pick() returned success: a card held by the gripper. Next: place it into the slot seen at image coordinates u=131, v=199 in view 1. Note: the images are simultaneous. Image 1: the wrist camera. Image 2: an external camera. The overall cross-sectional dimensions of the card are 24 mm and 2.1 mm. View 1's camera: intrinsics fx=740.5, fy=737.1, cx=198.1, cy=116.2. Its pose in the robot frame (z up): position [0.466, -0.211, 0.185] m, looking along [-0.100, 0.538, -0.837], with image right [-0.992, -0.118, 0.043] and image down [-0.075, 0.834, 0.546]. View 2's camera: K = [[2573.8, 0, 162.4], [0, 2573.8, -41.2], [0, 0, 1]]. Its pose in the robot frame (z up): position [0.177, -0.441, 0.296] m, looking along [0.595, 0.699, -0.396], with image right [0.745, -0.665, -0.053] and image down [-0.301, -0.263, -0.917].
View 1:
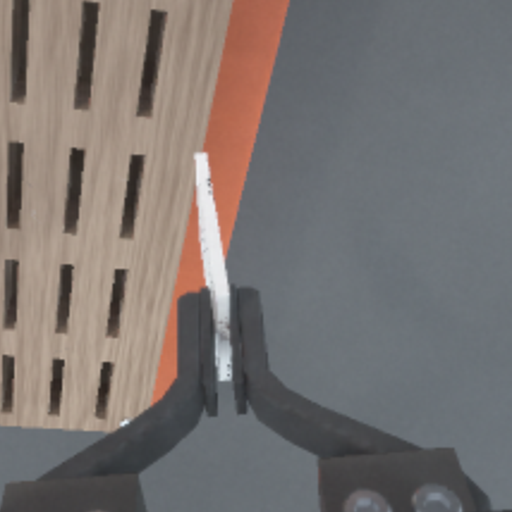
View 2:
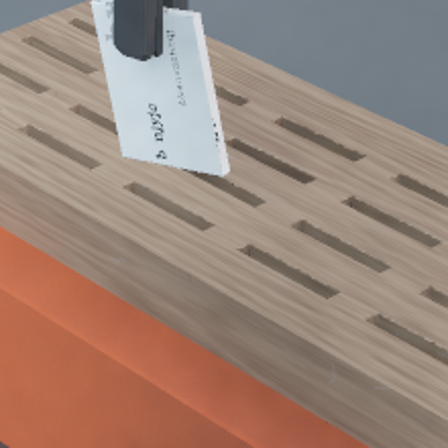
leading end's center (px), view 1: x=202, y=198
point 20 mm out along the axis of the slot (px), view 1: x=128, y=260
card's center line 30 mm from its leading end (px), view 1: x=222, y=330
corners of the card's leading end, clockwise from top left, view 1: x=194, y=153, x=206, y=152, x=210, y=238, x=199, y=239
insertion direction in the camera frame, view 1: [-0.04, -0.55, 0.84]
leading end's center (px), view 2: x=175, y=164
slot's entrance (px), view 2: x=167, y=205
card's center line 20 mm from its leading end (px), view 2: x=156, y=66
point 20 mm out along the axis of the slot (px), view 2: x=162, y=113
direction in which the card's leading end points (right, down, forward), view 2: [0.18, 0.92, 0.36]
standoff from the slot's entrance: 20.7 mm
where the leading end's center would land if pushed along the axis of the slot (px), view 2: x=181, y=262
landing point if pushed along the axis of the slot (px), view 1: x=198, y=137

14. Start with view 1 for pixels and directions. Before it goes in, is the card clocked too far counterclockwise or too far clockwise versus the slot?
counterclockwise

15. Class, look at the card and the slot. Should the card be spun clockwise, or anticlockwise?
clockwise

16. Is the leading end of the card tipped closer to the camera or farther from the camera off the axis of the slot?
closer

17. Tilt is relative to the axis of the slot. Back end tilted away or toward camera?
away

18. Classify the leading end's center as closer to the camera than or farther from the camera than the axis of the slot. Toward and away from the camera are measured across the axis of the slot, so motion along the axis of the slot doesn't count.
closer

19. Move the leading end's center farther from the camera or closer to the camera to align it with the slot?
farther

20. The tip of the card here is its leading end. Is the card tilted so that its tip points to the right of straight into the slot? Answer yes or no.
no

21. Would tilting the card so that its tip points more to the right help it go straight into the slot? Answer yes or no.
yes

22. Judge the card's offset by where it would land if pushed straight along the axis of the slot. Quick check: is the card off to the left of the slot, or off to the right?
It's off to the right.
